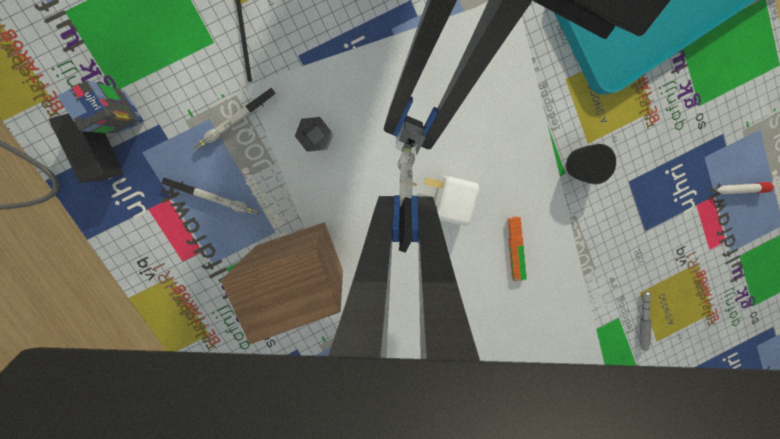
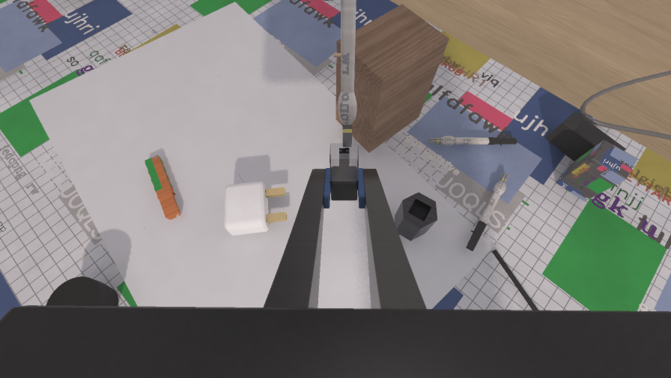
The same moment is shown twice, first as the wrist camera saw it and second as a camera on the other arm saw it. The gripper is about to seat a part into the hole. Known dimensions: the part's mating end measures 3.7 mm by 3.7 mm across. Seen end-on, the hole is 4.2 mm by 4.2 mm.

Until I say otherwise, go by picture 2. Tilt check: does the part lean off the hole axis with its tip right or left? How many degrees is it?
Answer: 0°
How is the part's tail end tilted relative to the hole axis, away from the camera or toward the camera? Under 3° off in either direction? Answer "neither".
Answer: neither
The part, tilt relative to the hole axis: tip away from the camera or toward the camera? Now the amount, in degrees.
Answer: toward, 2°
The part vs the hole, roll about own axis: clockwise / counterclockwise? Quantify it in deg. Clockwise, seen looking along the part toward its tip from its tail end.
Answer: Unclear from this view: probably between 14° clockwise and 20° counterclockwise. A closer look or another angle would help.
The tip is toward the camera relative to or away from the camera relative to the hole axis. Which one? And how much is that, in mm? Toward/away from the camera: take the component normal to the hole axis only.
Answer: away, 2 mm
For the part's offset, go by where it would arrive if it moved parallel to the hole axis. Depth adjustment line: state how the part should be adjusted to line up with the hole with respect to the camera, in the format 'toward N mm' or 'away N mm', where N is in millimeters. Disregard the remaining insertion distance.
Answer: toward 2 mm
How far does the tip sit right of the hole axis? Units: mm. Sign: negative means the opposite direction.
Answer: 1
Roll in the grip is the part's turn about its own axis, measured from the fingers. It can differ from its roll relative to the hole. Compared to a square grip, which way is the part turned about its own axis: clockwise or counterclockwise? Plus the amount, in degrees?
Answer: Can't tell exactly from this view: probably between 36° clockwise and 2° clockwise. A closer look or another angle would help.
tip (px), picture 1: (406, 146)
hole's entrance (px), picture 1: (410, 142)
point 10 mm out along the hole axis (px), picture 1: (410, 150)
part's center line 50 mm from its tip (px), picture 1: (405, 198)
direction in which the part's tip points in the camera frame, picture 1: [0.04, -0.58, 0.81]
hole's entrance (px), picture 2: (344, 150)
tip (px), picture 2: (347, 145)
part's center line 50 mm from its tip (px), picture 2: (348, 9)
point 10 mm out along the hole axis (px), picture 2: (344, 129)
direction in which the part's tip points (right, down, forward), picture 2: [0.02, 0.79, 0.62]
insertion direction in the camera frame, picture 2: [0.02, 0.76, 0.65]
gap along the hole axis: 1 mm
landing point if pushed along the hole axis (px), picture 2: (347, 148)
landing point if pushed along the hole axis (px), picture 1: (406, 145)
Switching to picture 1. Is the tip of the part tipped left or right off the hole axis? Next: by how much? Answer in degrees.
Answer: right, 1°
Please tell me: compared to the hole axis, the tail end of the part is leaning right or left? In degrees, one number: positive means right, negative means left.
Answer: -1
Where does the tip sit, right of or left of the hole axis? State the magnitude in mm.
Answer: left, 2 mm
